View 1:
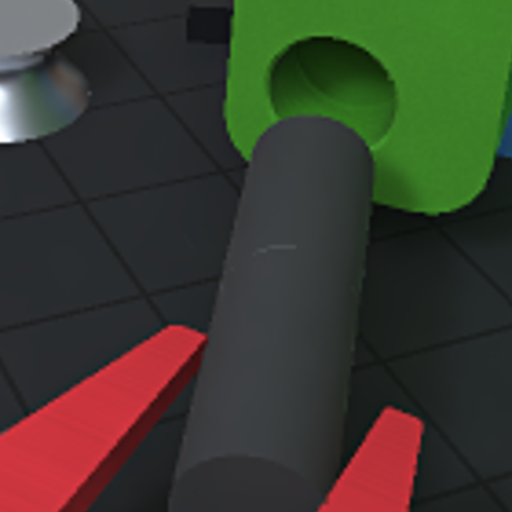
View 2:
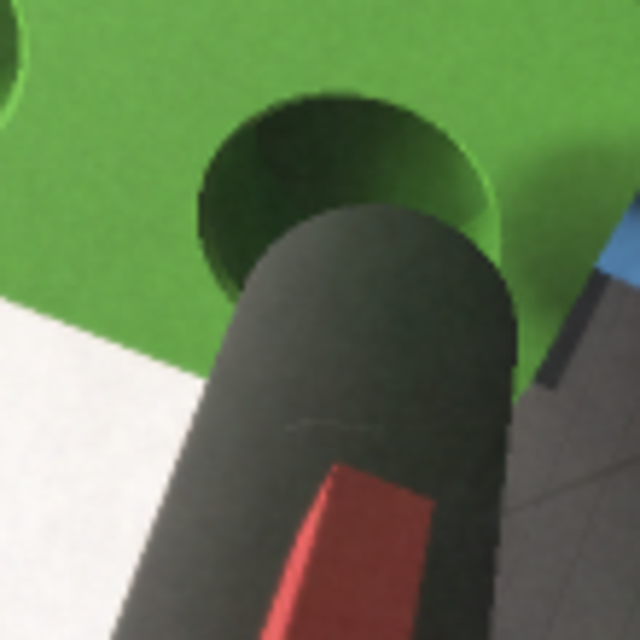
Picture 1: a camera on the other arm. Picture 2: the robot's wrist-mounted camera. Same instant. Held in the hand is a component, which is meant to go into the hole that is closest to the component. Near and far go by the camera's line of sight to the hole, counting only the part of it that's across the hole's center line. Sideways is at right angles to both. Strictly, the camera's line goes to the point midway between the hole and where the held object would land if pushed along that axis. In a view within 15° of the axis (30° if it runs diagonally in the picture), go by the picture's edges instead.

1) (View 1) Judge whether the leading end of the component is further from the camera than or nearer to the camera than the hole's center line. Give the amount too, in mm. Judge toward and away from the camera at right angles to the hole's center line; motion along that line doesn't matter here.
Further, 3.8 mm
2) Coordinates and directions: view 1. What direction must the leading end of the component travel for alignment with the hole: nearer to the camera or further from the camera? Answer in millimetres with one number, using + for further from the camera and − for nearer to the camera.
-3.8
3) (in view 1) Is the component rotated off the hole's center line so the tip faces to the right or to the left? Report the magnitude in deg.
Left, 9°
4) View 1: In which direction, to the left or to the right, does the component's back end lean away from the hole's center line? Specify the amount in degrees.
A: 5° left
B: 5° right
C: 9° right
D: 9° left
C
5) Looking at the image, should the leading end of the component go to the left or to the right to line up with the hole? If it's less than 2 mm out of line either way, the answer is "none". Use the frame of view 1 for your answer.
Left
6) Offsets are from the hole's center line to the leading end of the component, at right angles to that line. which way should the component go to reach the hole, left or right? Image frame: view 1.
left
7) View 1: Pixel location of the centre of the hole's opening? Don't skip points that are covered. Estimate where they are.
(330, 99)
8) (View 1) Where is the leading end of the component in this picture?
(312, 167)
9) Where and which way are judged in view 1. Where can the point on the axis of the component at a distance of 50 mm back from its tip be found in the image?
(275, 371)
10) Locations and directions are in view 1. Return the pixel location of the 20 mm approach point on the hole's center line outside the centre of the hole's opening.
(297, 160)
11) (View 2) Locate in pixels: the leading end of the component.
(376, 337)
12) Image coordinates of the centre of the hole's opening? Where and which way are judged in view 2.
(348, 229)
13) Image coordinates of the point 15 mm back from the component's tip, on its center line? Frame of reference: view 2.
(354, 428)
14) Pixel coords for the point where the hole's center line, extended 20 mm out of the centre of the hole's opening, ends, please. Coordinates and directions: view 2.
(296, 371)
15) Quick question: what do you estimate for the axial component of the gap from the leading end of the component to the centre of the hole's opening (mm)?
14.5 mm
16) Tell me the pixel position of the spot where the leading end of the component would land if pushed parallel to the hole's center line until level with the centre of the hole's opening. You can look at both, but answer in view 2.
(408, 237)
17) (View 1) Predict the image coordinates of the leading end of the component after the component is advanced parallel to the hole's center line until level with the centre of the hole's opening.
(335, 123)
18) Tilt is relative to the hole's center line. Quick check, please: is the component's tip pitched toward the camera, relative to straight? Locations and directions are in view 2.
No
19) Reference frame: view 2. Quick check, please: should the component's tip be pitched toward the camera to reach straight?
Yes
